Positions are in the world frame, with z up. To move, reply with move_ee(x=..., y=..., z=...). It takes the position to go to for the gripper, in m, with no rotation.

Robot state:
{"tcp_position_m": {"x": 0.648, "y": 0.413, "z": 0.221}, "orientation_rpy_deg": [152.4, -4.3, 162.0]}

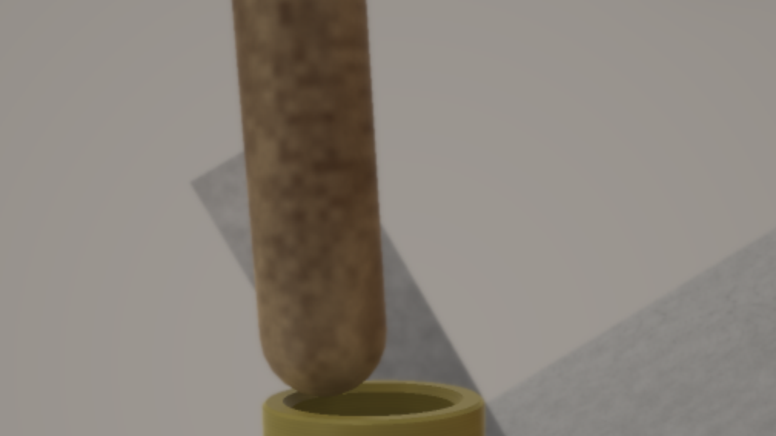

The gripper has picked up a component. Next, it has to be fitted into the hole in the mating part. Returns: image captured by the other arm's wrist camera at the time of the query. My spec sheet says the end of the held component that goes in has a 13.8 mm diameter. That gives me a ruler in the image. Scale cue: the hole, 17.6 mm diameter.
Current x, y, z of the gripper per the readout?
{"x": 0.648, "y": 0.413, "z": 0.221}
